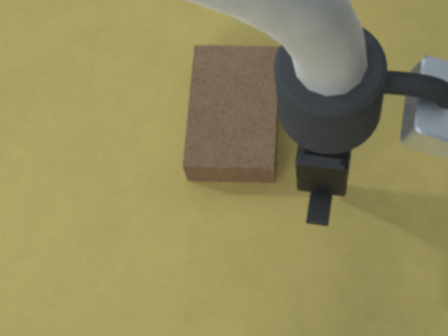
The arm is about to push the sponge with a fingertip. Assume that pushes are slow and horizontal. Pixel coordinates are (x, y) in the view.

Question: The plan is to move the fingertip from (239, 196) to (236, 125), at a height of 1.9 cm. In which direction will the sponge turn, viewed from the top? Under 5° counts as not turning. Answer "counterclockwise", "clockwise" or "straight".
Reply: straight

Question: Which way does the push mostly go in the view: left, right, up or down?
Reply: up
